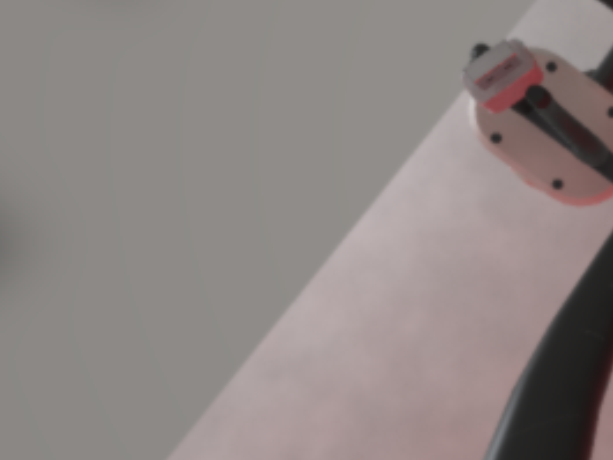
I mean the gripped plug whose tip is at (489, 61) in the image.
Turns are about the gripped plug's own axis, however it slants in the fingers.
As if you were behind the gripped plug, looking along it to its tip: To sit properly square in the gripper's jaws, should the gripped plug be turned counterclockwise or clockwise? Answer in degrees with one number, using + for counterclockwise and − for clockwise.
-16.5
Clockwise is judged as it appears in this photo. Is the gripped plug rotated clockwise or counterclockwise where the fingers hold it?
Clockwise
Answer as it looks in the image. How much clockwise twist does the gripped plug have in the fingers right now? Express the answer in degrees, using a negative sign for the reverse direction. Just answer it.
16.5
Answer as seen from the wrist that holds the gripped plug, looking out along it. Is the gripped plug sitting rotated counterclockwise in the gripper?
Yes
